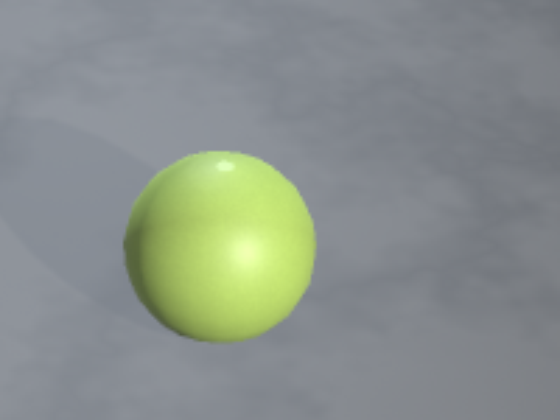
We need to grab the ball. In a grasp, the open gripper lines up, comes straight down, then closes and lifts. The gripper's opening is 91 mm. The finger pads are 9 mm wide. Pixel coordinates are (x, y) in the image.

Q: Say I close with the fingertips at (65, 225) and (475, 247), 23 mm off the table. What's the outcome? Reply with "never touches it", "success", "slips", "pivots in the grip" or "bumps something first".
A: success
